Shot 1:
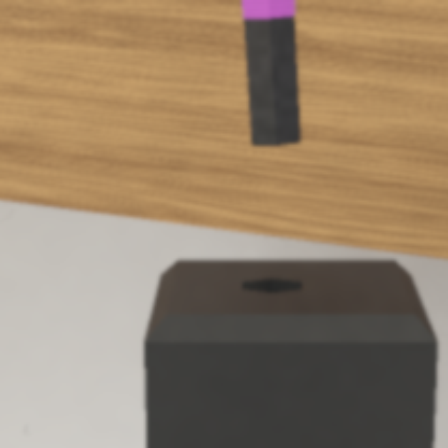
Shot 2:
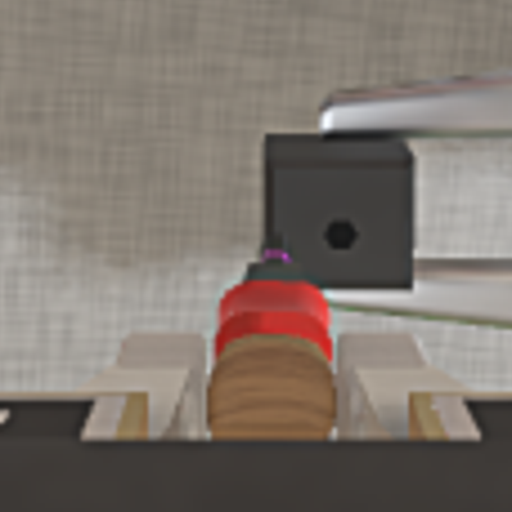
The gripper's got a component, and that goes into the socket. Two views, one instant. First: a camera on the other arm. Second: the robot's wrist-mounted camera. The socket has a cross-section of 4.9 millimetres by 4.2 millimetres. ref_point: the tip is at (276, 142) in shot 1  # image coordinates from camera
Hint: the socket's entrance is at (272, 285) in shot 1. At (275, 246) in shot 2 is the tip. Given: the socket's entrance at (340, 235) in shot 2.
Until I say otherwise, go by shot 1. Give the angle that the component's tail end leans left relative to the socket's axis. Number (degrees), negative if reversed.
3.6
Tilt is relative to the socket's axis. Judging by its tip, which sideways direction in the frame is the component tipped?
Right
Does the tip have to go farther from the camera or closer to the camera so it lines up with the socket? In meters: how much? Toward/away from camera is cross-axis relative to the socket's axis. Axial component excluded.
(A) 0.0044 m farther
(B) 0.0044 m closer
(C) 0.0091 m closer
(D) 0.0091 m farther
C
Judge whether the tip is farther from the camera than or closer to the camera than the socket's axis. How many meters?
0.0091 m farther
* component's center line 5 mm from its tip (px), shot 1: (272, 71)
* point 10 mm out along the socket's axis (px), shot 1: (272, 139)
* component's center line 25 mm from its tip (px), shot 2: (273, 305)
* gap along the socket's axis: 0.0085 m
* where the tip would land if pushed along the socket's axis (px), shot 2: (275, 232)
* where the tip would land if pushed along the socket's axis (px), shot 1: (275, 259)
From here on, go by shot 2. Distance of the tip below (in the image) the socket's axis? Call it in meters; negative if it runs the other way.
-0.0003
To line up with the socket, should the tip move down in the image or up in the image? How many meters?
0.0003 m down
